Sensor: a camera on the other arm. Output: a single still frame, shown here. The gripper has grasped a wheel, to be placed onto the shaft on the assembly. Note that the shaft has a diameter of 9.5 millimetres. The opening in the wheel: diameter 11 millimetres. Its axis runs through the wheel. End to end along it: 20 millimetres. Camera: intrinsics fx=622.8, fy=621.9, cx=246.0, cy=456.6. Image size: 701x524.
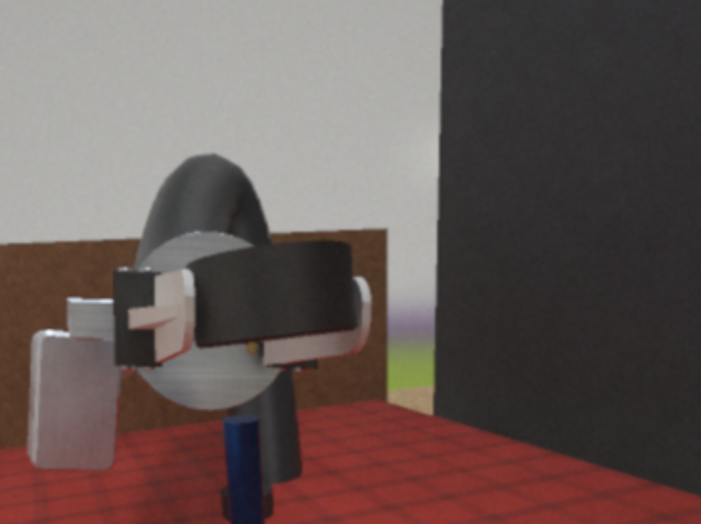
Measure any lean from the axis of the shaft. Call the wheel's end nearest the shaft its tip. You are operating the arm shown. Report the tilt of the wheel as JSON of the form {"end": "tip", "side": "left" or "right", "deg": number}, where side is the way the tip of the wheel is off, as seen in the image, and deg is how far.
{"end": "tip", "side": "right", "deg": 3.3}
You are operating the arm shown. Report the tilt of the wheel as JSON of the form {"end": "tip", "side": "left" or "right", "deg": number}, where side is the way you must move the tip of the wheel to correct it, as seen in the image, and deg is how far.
{"end": "tip", "side": "left", "deg": 3.3}
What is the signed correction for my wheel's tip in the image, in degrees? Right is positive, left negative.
-3.3°
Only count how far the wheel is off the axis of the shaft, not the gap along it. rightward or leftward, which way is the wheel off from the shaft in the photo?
rightward
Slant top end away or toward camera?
toward
